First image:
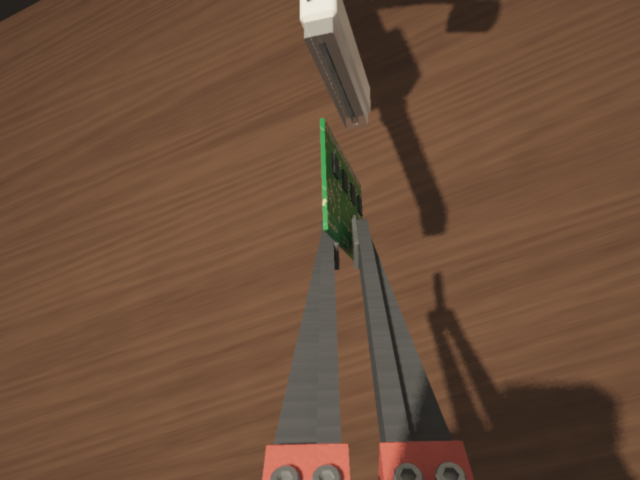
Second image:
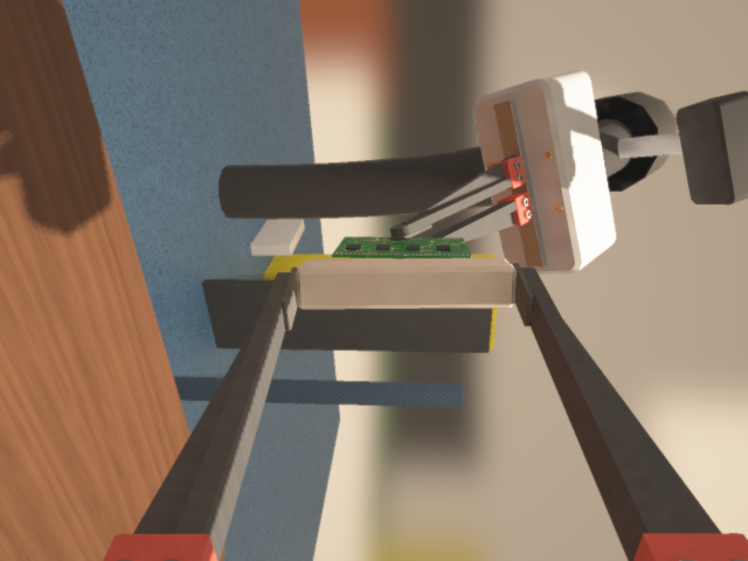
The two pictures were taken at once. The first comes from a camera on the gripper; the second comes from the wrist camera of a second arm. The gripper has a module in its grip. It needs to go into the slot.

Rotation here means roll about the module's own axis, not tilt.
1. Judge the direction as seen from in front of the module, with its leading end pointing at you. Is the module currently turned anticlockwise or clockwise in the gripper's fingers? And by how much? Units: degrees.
clockwise, 15 degrees

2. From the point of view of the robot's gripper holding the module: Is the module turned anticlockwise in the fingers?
yes

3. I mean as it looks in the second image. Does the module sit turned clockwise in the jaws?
yes

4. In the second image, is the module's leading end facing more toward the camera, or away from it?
toward

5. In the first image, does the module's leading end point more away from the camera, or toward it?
away
